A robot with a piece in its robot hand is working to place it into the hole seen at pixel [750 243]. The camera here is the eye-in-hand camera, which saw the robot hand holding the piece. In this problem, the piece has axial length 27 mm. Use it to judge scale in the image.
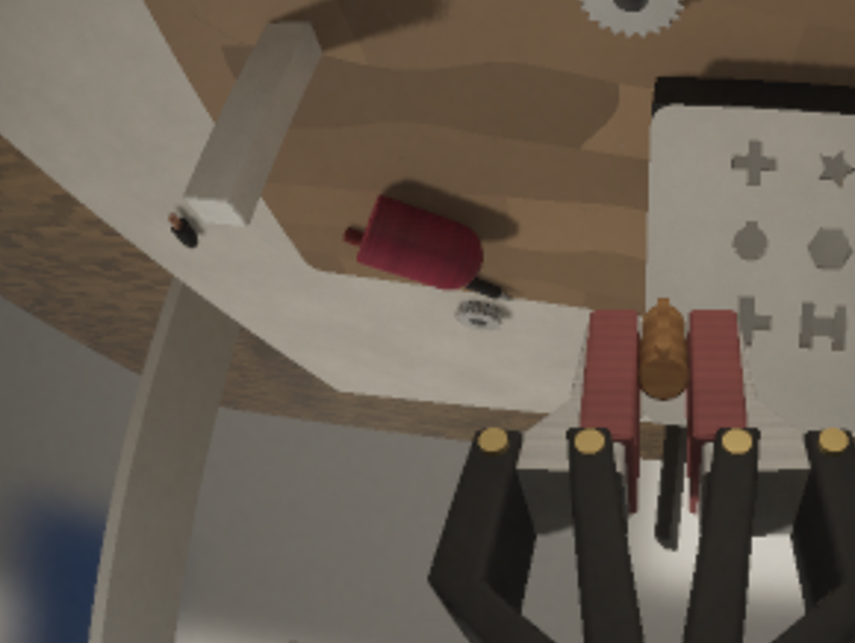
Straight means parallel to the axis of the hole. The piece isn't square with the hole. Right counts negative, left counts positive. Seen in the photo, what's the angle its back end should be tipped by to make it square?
7°

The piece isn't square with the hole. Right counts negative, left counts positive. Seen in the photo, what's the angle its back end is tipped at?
-7°

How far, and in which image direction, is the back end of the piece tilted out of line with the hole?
7° to the right

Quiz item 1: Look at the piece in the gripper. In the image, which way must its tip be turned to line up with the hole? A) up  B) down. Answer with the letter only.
B

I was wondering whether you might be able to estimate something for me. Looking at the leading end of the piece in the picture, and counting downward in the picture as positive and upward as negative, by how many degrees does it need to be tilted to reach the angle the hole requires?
+5°

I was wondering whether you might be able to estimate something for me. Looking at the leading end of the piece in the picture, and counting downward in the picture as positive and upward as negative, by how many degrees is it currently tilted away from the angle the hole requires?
-5°

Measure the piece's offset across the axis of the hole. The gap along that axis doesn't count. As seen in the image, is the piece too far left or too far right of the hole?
Too far left

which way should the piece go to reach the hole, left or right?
right

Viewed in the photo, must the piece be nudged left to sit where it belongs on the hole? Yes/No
No

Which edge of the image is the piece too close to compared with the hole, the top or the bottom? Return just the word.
bottom

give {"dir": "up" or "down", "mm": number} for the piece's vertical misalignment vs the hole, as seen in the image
{"dir": "down", "mm": 7.7}
